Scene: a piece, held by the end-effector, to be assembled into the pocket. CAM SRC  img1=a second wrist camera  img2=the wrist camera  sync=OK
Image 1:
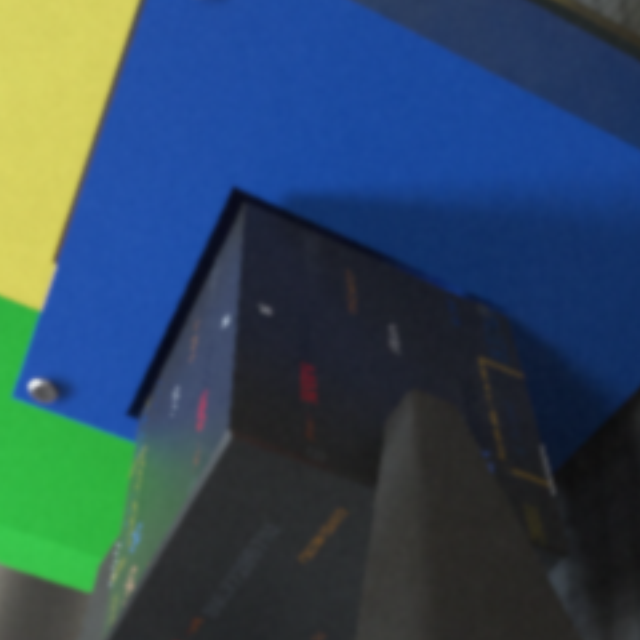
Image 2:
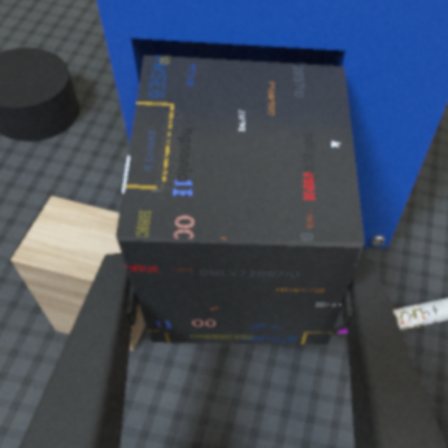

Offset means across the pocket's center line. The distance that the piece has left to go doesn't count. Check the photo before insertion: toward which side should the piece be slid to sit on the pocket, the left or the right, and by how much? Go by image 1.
The left, 1.3 mm

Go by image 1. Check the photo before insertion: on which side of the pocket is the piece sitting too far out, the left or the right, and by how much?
The right, 1.3 mm

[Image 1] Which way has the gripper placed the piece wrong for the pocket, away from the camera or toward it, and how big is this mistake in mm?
Toward the camera, 1.0 mm.

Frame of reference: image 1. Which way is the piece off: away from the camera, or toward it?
toward

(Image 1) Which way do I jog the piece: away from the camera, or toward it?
away
